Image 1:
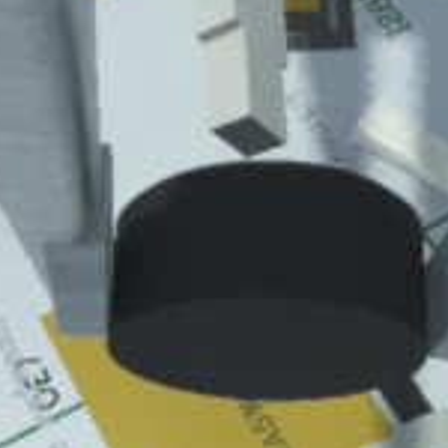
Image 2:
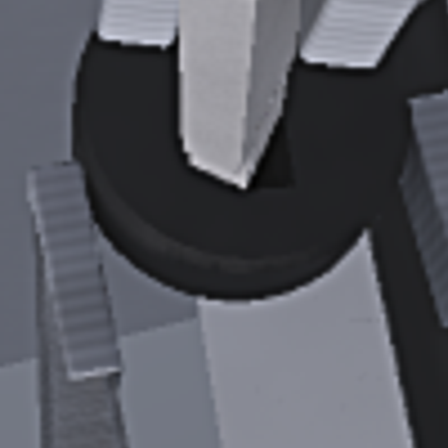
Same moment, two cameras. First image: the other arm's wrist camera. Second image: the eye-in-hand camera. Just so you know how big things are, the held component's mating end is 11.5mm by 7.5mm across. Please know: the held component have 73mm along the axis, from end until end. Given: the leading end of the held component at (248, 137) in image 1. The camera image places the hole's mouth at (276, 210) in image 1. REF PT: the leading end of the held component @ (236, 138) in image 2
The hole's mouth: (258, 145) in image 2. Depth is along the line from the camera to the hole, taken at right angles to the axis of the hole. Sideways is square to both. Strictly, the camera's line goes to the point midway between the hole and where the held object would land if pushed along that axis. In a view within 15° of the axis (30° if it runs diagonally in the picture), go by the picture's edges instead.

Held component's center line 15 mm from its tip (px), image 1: (242, 54)

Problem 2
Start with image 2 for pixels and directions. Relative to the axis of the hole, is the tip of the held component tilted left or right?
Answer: Right

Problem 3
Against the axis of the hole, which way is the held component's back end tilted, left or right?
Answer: Left

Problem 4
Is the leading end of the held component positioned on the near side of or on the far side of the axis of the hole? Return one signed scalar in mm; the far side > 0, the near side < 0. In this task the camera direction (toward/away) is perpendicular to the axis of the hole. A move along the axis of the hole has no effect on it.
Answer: -3.9

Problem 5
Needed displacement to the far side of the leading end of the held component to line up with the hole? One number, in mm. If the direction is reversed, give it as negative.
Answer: 3.9
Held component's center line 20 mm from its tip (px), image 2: (240, 90)
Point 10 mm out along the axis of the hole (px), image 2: (267, 122)
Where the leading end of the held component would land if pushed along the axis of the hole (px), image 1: (246, 204)

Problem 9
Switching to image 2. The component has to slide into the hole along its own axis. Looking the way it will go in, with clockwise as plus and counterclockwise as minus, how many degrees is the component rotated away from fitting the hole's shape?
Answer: +32°

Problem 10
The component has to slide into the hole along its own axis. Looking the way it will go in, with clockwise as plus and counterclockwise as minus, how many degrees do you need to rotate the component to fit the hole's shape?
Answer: -32°
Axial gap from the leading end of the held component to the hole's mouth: 11.3 mm
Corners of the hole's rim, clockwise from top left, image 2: (222, 104), (281, 99), (295, 186), (234, 191)

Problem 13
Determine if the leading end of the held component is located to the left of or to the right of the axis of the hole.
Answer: Left
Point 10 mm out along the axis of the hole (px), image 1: (277, 152)
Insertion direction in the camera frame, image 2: [0.04, 0.40, 0.92]
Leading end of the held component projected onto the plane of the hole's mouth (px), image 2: (228, 162)

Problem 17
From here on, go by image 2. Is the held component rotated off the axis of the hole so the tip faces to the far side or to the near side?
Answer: Far side

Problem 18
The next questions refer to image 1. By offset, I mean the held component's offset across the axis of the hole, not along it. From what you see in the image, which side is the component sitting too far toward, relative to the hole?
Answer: The left

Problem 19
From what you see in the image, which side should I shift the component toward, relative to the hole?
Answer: The right
